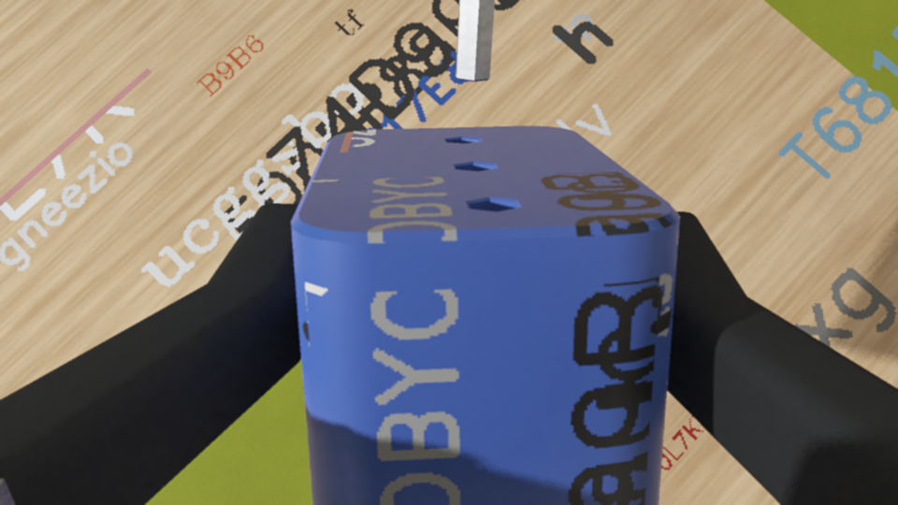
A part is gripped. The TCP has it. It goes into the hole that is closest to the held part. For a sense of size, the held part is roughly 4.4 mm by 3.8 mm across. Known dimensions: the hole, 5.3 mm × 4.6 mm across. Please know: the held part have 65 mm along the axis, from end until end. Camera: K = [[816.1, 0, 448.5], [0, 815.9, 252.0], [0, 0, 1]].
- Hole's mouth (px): x=475, y=166
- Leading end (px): x=472, y=78
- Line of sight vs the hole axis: 78 deg
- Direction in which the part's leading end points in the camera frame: [-0.05, 0.91, 0.40]
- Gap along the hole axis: 10 mm
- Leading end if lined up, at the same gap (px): x=475, y=81

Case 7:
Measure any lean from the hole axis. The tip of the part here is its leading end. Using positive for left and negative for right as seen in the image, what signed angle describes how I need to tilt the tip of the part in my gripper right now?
-4°

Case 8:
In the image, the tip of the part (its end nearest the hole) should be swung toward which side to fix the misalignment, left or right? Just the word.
right

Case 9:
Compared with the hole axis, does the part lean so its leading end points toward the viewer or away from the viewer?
Away

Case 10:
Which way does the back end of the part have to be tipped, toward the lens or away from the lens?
Away from the lens

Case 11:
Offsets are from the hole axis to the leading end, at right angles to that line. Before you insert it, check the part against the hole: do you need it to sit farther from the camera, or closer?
Closer
